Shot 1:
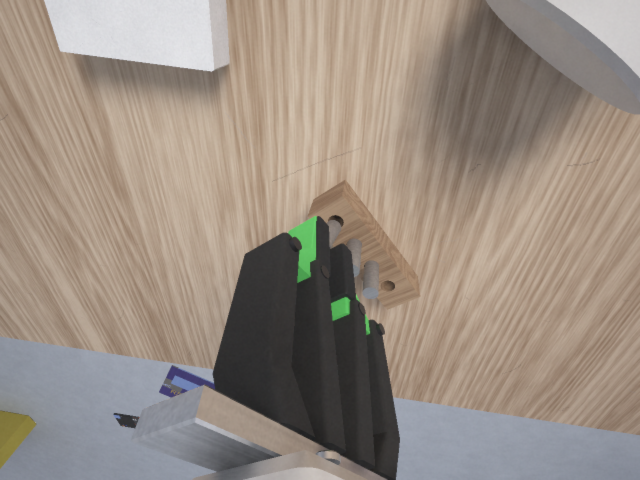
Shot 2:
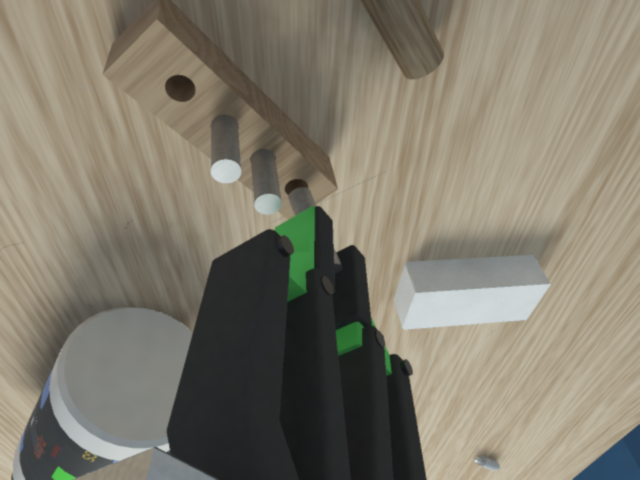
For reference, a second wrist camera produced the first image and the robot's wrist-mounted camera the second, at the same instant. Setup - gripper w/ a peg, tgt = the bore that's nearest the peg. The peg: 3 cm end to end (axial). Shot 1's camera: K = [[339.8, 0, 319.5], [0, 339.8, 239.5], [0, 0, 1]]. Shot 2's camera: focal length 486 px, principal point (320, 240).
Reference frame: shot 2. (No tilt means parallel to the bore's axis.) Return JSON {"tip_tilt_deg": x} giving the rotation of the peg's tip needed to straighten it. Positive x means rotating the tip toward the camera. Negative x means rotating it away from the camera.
{"tip_tilt_deg": -7}
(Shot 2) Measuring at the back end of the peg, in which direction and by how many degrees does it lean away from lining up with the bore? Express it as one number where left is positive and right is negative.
-9°
